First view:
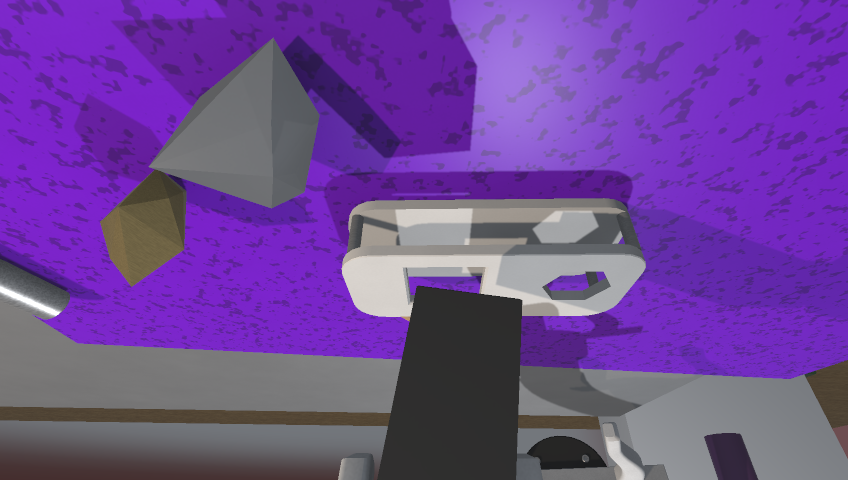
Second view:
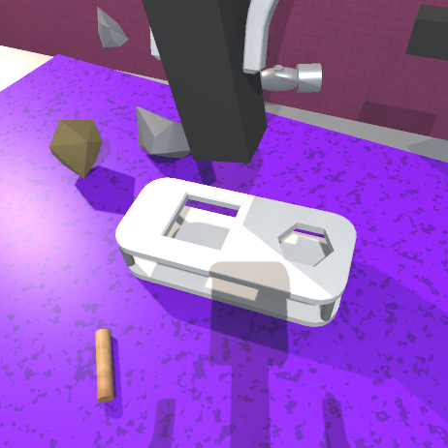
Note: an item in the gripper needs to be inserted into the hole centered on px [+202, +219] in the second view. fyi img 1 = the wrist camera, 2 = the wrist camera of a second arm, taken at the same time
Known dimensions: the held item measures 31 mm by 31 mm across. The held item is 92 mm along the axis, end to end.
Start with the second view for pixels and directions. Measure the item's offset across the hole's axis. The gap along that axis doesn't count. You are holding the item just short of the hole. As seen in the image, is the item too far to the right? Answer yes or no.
Yes
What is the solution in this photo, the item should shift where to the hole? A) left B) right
A
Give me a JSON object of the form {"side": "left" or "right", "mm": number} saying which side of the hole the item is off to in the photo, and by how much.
{"side": "right", "mm": 19.0}
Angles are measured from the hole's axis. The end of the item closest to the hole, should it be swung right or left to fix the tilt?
It should be swung left.
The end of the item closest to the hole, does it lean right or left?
It leans right.
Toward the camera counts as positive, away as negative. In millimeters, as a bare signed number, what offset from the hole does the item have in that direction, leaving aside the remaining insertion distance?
-26.9
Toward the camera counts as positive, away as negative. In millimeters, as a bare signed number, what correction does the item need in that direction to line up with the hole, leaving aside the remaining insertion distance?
26.9
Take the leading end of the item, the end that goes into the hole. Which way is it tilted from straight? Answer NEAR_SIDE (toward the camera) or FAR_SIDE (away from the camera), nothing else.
NEAR_SIDE
